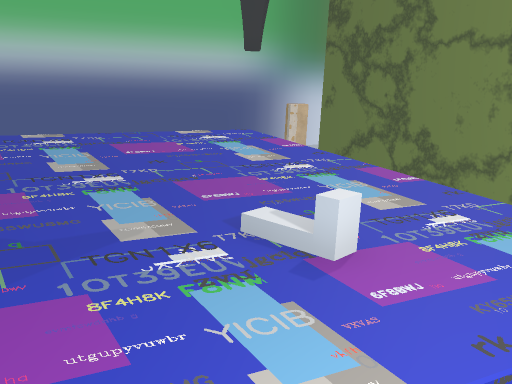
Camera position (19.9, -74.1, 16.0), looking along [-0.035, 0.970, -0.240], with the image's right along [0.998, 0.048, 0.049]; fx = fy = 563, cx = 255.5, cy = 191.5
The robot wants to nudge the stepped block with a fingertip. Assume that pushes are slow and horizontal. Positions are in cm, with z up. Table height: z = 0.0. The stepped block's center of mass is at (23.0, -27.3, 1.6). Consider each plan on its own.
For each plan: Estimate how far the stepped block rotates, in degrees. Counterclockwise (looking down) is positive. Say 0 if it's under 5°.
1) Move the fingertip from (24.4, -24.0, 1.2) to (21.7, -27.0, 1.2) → 33
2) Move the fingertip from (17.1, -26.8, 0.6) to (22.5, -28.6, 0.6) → 0
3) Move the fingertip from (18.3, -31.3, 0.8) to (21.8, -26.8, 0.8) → -22
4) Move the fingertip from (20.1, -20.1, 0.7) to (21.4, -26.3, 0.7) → 30
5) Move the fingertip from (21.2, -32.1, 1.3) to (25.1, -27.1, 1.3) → 41
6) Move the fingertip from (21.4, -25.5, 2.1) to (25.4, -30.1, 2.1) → 0
